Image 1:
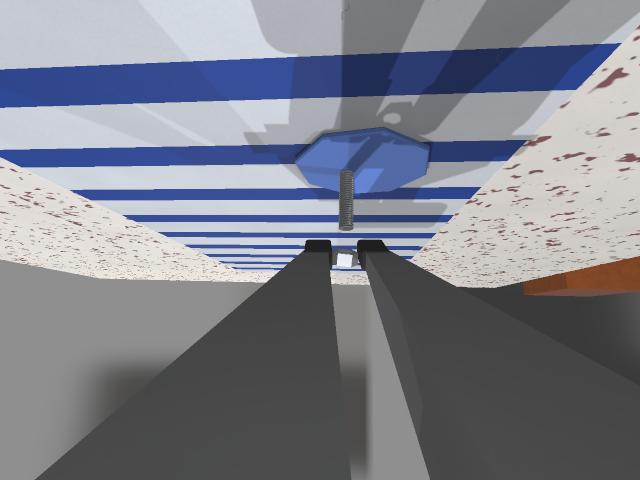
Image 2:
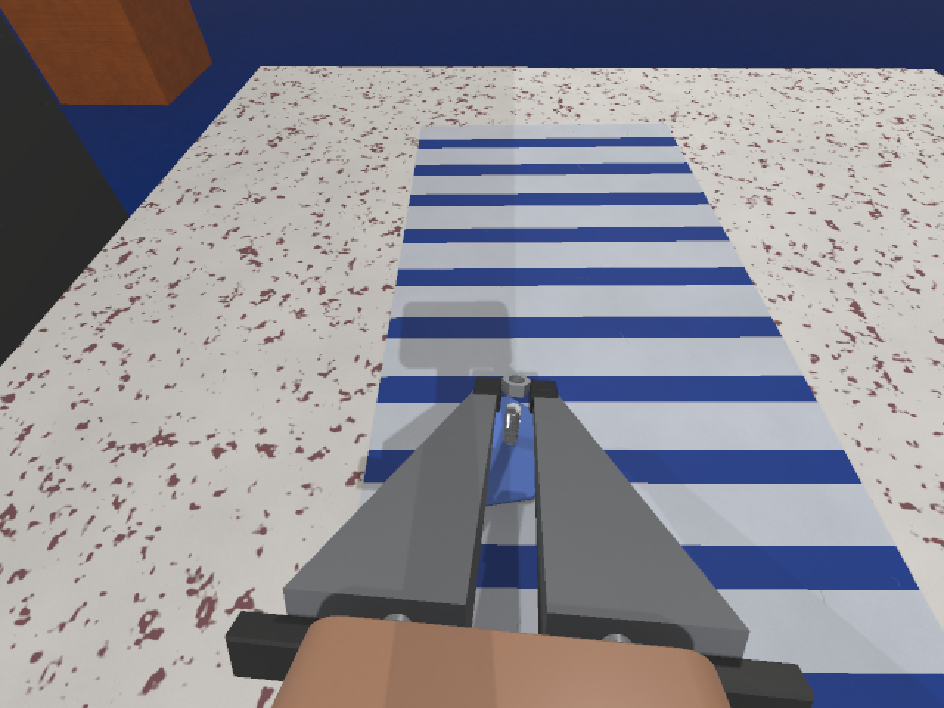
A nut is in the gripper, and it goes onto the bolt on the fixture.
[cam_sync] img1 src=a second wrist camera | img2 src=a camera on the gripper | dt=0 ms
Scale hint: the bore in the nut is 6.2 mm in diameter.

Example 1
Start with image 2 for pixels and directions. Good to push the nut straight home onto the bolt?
Not yet. Tilt the nut's tail end 3 degrees left and 24 degrees to the near side, pivoting on its leading end. Move the nut 3 mm to the near side. Then slide it straight on.
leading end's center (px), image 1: (345,251)
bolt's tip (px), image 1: (346,229)
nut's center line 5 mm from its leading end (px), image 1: (343,263)
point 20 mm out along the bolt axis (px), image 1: (345,280)
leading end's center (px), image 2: (514,390)
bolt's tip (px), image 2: (513,408)
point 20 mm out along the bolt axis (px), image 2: (516,377)
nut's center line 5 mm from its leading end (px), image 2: (516,379)
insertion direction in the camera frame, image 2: [0.01, 0.65, 0.76]
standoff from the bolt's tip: 8 mm
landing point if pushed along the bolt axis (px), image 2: (513,403)
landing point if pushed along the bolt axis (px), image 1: (345,230)
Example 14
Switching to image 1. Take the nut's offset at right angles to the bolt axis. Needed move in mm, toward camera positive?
3 mm
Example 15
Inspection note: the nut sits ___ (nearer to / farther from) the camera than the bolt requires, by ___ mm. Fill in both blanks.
Farther from, 3 mm
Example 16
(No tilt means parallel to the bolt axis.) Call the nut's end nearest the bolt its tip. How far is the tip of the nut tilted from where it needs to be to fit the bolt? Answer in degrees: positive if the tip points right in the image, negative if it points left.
+6°
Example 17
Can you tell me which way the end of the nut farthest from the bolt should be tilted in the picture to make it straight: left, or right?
Right
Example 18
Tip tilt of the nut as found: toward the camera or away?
As found, the tip is tilted 23° toward the camera.
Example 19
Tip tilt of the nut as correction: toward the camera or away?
As correction, the tip should be tilted 23° away from the camera.
